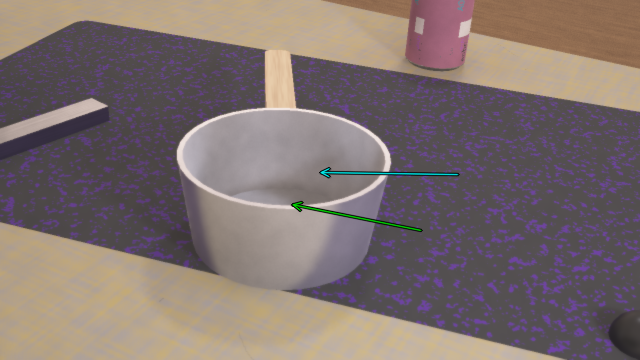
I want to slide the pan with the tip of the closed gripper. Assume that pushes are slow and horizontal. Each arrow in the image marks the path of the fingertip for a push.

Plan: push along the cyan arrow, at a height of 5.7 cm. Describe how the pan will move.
It slides, and turns clockwise by about 15° (seen from above).
